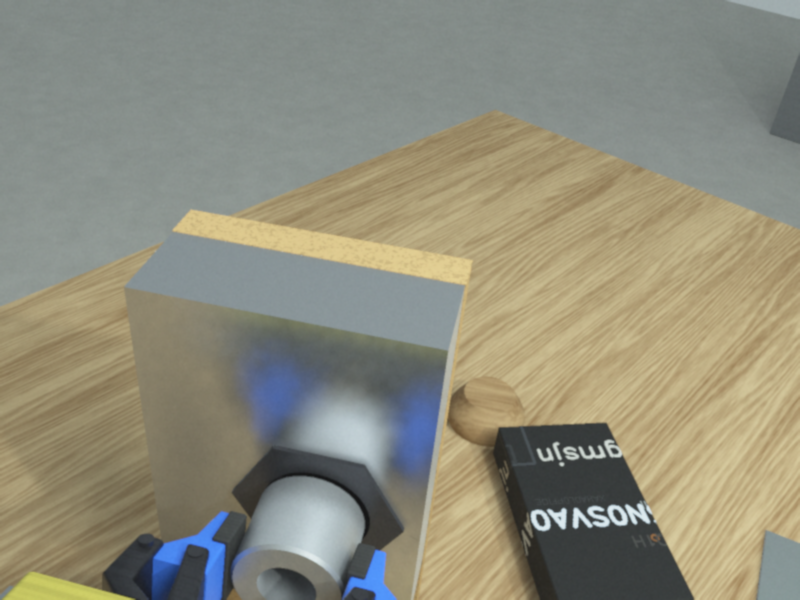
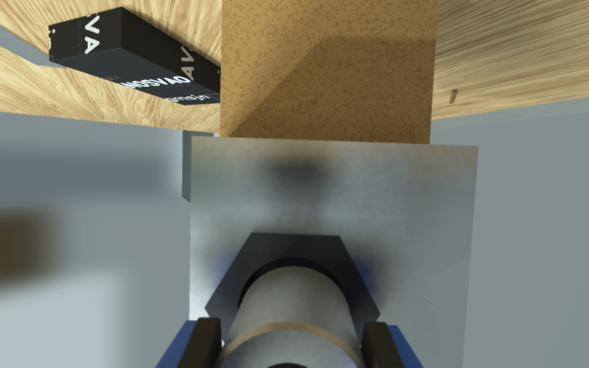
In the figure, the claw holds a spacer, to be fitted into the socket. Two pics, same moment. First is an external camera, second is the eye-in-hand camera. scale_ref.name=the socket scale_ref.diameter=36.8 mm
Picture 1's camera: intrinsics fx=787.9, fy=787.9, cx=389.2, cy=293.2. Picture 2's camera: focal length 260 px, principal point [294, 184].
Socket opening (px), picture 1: [316, 512]
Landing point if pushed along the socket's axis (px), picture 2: [294, 313]
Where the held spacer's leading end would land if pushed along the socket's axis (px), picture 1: [314, 509]
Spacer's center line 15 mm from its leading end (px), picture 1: [299, 552]
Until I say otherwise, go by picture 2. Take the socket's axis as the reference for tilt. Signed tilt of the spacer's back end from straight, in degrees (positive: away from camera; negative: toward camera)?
+3°
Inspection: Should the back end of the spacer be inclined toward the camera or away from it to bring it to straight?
The back end should be inclined 3° toward the camera.
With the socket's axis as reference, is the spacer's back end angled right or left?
Left
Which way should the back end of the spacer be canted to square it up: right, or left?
It should be canted right.
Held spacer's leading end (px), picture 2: [294, 318]
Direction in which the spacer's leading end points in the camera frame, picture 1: [0.17, -0.51, 0.84]
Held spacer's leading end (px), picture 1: [311, 516]
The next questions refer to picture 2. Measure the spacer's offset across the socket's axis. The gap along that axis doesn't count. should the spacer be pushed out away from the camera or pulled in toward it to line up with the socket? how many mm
pulled in toward the camera, 0.9 mm
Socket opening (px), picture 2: [292, 310]
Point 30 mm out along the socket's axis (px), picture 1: [287, 589]
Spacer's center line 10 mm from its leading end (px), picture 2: [293, 340]
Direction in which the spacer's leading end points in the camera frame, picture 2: [0.04, -0.11, 0.99]
